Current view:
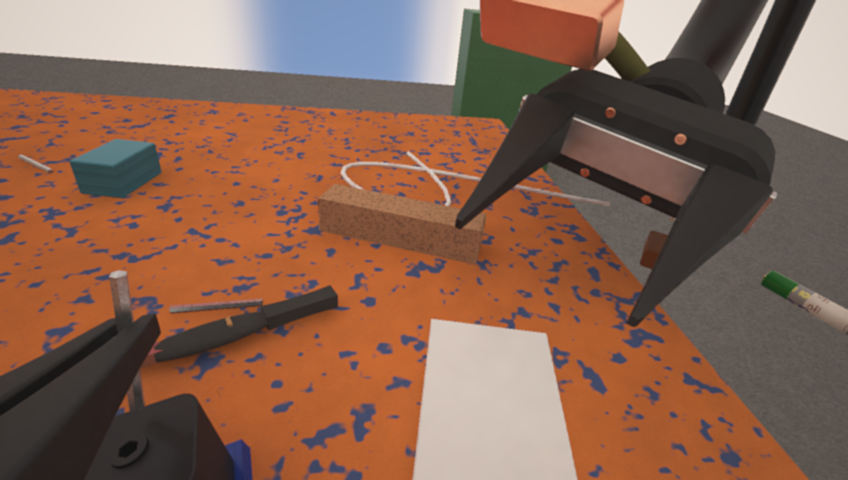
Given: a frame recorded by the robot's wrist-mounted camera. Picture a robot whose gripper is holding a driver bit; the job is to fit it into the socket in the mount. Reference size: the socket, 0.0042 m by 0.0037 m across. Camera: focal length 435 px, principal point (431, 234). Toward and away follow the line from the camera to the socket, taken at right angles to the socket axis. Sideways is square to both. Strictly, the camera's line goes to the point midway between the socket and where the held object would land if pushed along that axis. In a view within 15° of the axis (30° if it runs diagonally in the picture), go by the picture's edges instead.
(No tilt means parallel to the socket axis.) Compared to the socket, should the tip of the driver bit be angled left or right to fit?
Right.
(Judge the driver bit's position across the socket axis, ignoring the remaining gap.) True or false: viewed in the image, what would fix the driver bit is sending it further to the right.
False
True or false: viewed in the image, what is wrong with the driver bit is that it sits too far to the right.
True
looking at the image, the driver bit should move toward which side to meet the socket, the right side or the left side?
the left side
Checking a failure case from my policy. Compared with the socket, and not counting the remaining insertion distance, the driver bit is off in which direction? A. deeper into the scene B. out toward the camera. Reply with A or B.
A
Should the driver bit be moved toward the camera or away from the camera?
toward the camera
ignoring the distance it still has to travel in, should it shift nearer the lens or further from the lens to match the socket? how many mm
nearer the lens, 5.9 mm
